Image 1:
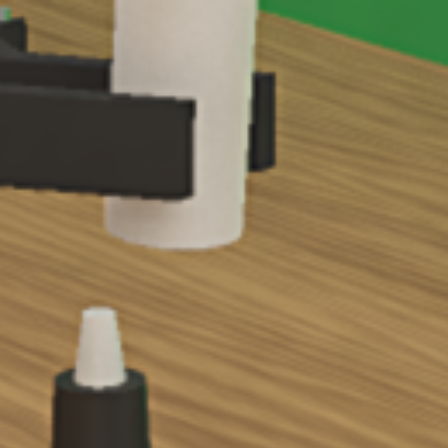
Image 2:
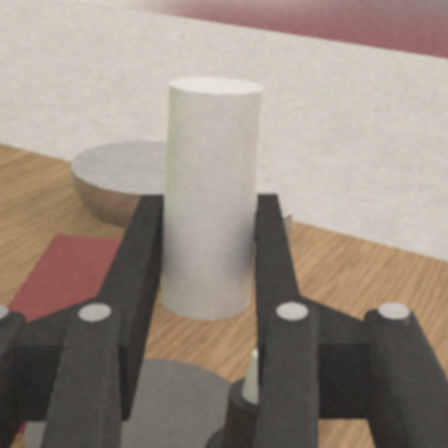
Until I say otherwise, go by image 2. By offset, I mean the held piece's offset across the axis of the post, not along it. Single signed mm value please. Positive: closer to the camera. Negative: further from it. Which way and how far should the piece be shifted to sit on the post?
4

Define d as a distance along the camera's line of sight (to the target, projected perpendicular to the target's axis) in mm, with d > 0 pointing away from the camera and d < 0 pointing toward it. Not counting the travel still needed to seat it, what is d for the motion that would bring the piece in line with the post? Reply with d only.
-4

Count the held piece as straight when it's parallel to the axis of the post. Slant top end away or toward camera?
toward

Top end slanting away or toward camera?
away

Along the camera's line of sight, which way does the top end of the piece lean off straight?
Away from the camera

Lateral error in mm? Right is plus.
-13 mm
